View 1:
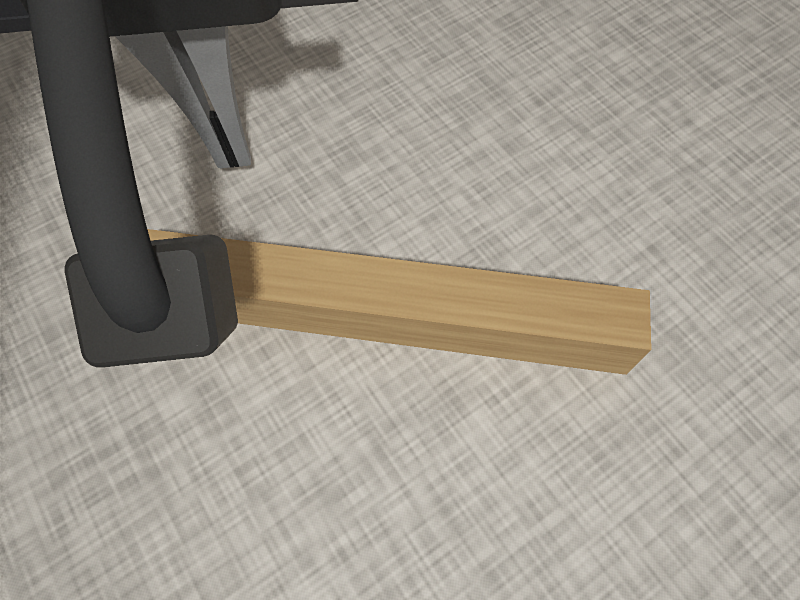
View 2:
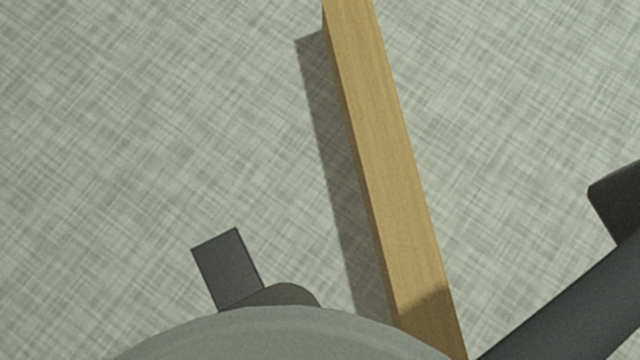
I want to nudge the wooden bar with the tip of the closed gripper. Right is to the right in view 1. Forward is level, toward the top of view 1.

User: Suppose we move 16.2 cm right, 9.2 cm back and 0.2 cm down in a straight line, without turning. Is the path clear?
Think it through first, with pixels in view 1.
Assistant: Path of the gripper's tip: (235, 164) to (599, 342)
Height above the table: 1.8 cm to 1.6 cm
After 11.9 cm, a finger hits the wooden bar at (438, 264).
Answer: No
